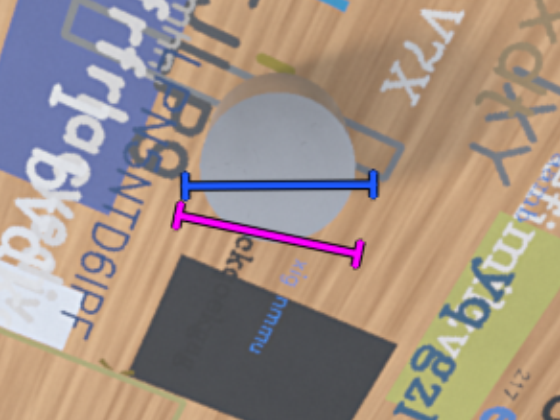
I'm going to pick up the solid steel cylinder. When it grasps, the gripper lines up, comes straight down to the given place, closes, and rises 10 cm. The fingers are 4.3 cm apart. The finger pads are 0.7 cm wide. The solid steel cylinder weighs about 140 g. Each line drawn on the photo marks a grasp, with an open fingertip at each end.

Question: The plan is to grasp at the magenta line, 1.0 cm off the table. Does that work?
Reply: No.
